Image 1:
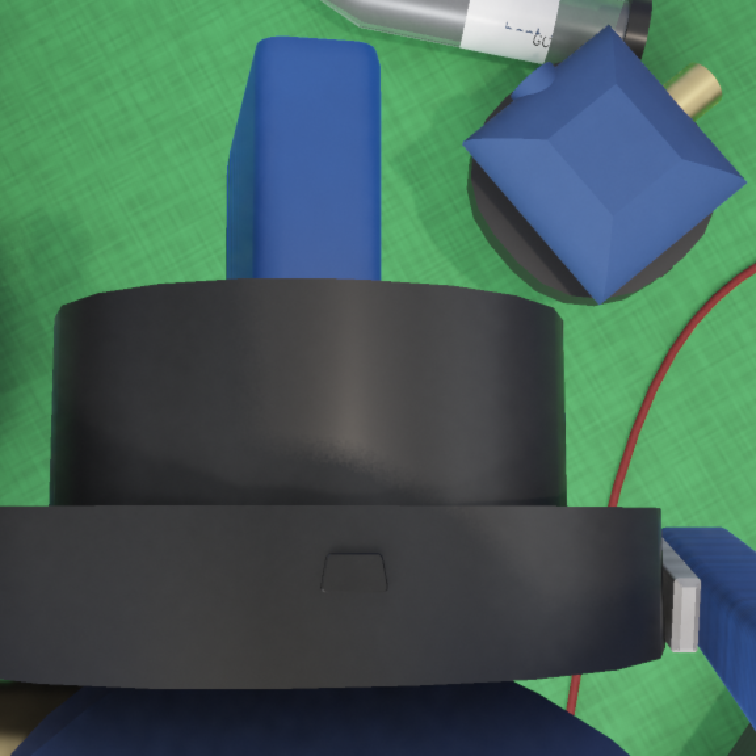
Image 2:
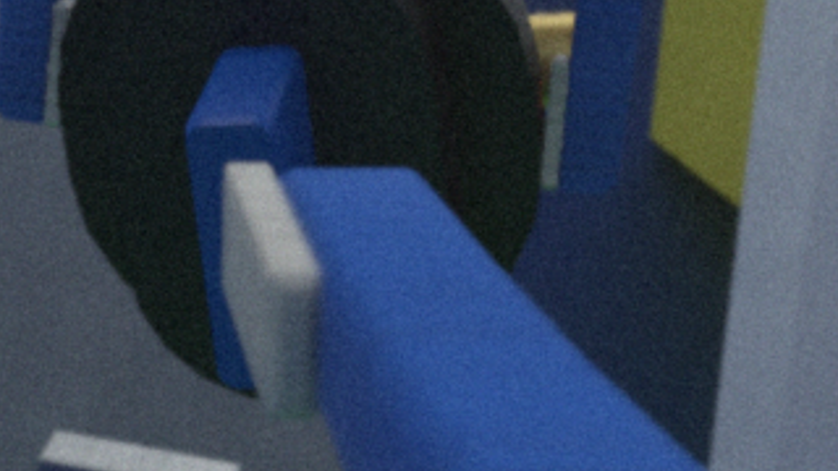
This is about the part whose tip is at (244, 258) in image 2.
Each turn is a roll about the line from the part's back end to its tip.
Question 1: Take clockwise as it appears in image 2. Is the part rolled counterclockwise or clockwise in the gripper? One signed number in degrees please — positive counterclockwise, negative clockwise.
10

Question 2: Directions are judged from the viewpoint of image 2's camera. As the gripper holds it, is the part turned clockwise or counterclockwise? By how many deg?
counterclockwise, 10°
